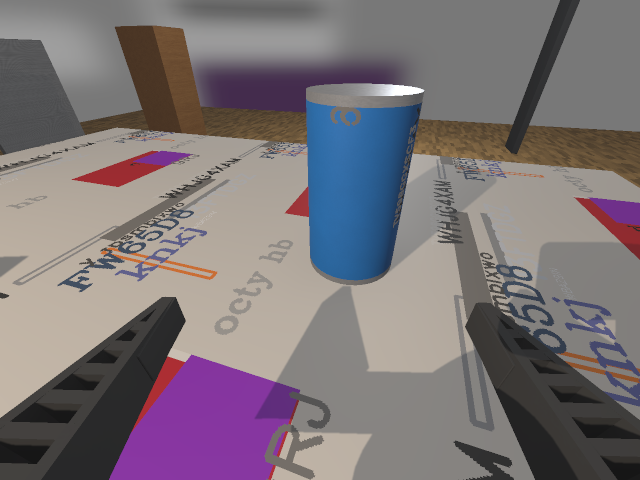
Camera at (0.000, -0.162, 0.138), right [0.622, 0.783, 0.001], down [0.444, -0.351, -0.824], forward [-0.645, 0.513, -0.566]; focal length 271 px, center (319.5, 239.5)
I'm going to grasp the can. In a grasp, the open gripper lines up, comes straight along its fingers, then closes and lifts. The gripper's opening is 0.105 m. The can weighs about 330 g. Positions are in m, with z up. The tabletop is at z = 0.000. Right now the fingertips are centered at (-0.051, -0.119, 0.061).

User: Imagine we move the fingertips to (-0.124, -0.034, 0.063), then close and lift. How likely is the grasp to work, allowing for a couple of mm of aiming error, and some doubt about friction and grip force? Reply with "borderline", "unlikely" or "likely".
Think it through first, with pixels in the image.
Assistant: Open fingertips: (276, 184) and (428, 186)
Their height above the table: 0.063 m
Way in: clear.
The fingers overlap it by 0.033 m from their tips.
Width at the pads: 0.065 m
Once gripped, the pads press on it head-on.
Weight: about 330 g
Center of mass: (355, 188)
The pads can hold that.
Answer: likely
